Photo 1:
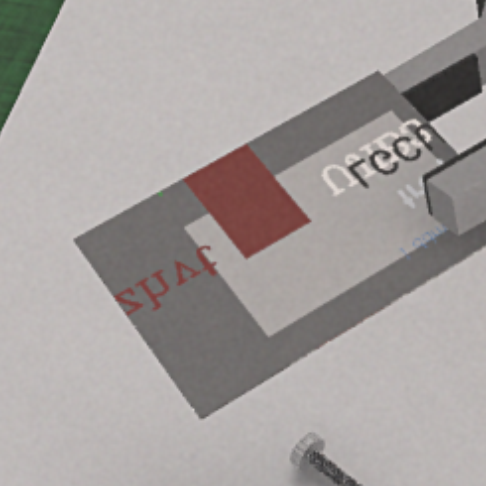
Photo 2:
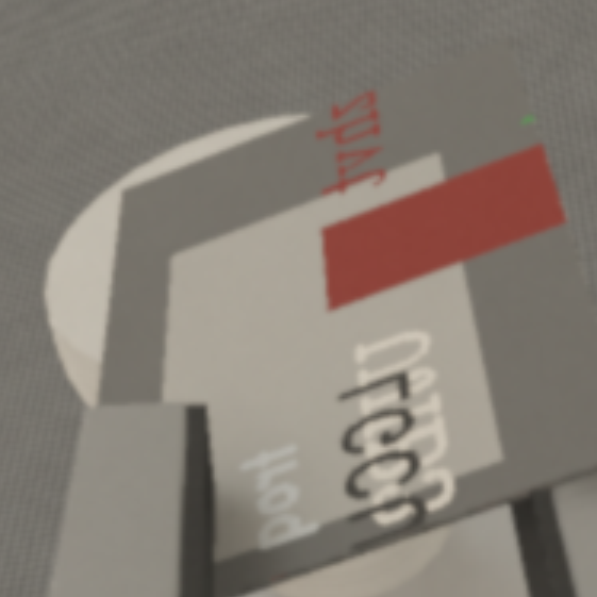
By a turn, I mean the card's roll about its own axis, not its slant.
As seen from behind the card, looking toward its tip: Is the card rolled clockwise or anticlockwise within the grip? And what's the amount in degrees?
anticlockwise, 21°

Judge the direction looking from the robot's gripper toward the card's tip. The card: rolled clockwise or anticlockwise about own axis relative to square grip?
anticlockwise
